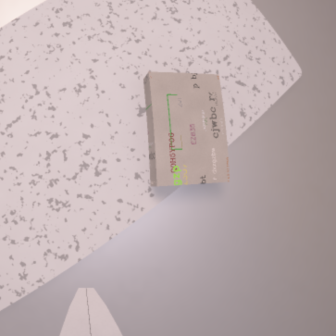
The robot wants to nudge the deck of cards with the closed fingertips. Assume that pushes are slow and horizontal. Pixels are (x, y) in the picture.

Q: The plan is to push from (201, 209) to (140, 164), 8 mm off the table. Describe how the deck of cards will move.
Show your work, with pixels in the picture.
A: In the picture, it goes mostly left.
The center of mass is at (187, 128).
The push's line passes below the center of mass.
Pushing left, below the center of mass, turns it clockwise.
Answer: It slides, and turns clockwise by about 25° (seen from above).
